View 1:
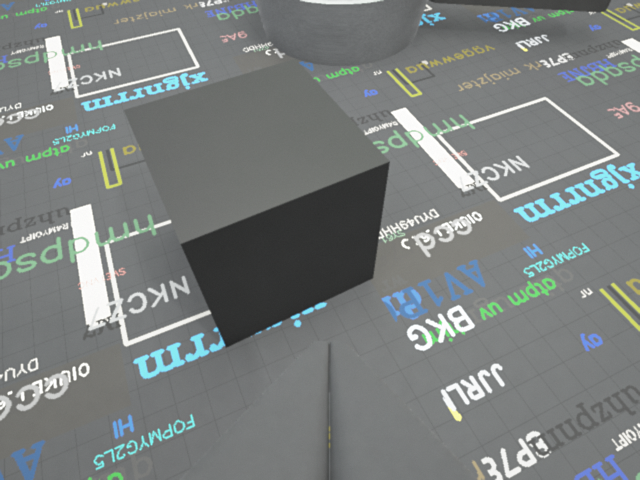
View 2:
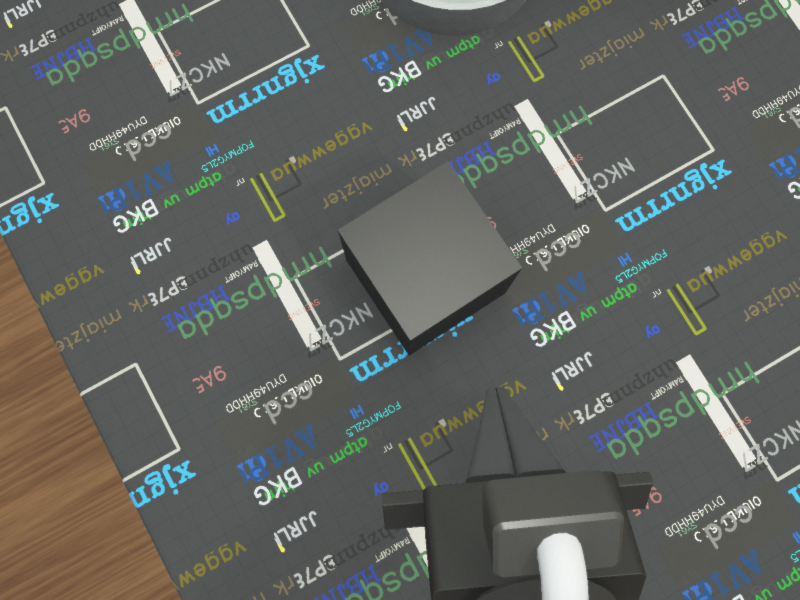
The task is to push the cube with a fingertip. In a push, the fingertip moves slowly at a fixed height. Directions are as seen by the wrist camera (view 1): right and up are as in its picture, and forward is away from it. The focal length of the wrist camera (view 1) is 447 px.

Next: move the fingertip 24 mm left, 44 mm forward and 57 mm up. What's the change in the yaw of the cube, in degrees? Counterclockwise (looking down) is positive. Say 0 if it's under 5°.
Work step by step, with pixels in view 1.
The push goes from [329, 359] to [253, 151].
In view 1, it goes mostly up.
The center of mass is at [260, 202]. Projected to the push's height, it's at [252, 155].
The push's line passes through the center of mass.
Pushing up, through the center of mass, slides it with almost no turn.
Answer: 0
